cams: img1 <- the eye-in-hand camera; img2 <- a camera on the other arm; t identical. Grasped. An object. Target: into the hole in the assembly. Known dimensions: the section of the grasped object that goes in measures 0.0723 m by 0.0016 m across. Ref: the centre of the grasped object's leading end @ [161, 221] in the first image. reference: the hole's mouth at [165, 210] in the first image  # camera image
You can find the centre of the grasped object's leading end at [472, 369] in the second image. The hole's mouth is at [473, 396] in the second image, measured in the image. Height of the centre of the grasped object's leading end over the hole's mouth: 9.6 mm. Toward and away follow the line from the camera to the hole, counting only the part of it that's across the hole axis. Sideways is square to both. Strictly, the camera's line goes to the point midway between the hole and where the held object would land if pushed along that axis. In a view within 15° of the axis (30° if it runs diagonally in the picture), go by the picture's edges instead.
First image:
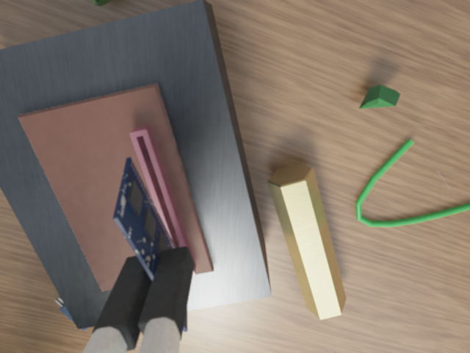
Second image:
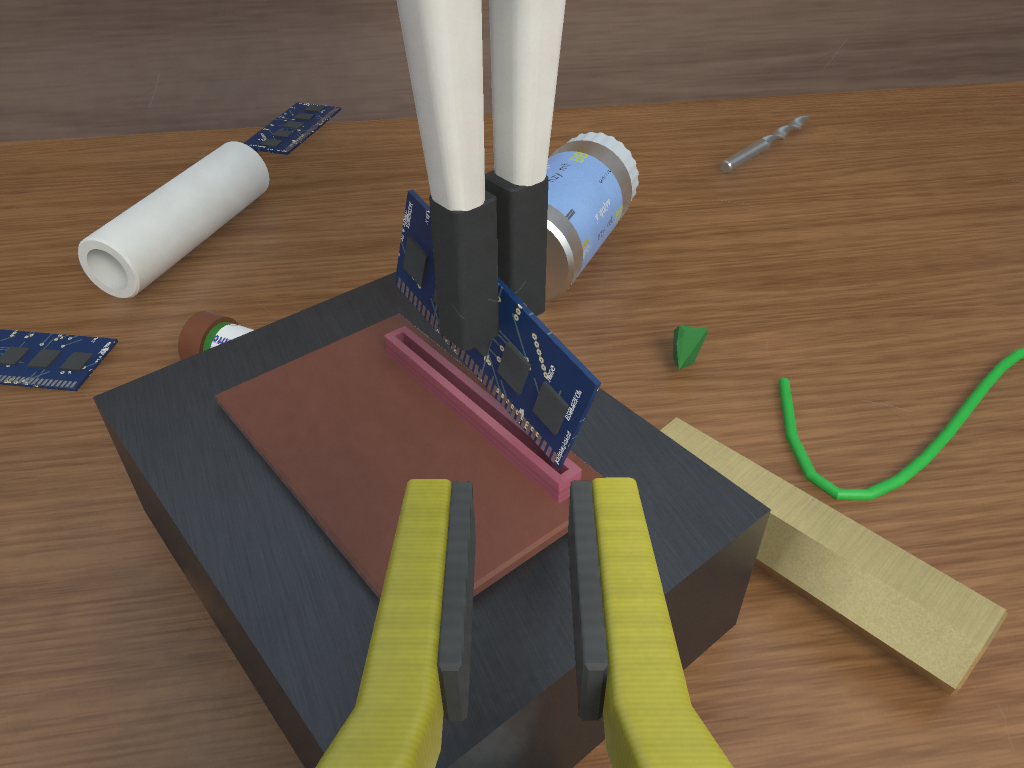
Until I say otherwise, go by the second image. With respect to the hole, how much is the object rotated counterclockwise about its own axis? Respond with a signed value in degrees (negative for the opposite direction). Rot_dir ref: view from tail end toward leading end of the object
0
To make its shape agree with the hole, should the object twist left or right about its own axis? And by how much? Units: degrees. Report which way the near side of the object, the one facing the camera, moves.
0°
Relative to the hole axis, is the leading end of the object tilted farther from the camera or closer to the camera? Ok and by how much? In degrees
farther, 10°
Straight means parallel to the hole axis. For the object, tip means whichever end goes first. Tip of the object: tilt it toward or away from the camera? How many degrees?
Toward, 10°
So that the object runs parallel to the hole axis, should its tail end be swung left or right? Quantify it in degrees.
left, 12°
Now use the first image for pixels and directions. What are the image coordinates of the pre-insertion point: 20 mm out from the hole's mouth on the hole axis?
[155, 234]
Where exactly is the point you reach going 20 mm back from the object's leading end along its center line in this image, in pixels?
[158, 257]
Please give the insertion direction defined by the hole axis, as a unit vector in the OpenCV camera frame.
[0.00, -0.41, 0.91]
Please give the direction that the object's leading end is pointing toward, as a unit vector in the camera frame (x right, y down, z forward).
[-0.12, -0.61, 0.78]
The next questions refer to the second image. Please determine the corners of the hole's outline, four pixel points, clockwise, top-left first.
[395, 336], [403, 332], [568, 468], [559, 474]
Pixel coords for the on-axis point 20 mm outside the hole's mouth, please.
[470, 337]
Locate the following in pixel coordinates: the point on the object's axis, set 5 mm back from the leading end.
[476, 356]
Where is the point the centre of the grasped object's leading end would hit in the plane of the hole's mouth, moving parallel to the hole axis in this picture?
[474, 396]
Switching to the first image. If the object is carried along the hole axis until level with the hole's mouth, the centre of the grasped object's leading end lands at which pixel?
[165, 211]
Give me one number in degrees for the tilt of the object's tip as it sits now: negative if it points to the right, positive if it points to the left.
+12°
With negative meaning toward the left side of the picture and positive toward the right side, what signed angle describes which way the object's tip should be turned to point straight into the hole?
+12°
